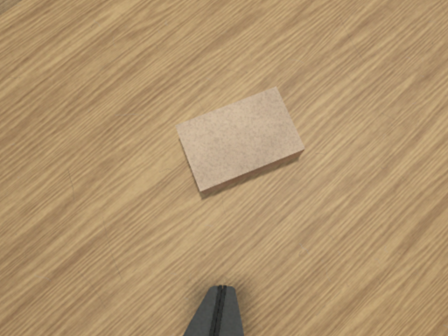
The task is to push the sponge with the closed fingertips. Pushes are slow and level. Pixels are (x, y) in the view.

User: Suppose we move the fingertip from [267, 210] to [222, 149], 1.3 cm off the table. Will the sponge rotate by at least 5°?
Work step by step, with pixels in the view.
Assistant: In the view, it goes mostly up.
The center of mass is at [240, 141].
The push's line passes left of the center of mass.
Pushing up, left of the center of mass, turns it clockwise.
Answer: Yes.
